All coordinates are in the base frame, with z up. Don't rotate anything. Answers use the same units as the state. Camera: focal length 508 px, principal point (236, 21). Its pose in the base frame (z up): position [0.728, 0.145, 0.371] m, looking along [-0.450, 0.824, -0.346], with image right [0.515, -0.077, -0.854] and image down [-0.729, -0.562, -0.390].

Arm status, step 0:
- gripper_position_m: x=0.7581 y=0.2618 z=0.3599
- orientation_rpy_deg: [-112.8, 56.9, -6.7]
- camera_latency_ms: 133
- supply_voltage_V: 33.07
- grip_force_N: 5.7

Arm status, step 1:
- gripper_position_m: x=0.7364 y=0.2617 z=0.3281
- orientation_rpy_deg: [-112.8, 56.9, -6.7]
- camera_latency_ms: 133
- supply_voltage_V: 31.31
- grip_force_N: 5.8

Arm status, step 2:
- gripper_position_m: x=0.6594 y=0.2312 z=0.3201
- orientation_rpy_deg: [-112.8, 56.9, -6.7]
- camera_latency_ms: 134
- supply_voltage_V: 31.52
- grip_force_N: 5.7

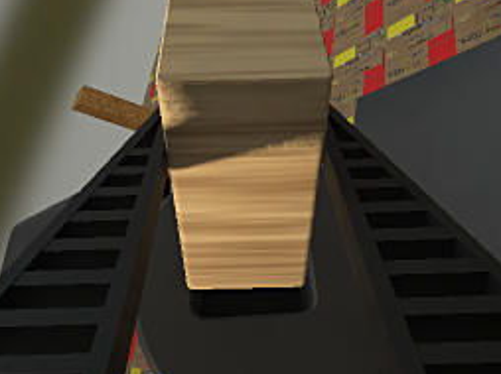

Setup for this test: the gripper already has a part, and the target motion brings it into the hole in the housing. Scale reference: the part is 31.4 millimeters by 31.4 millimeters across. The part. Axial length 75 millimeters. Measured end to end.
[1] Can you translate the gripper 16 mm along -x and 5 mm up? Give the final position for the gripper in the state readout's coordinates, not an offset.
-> x=0.6434 y=0.2312 z=0.3251
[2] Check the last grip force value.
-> 5.7 N
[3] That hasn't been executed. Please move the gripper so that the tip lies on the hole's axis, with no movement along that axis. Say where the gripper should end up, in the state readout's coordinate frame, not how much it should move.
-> x=0.6607 y=0.2334 z=0.3189
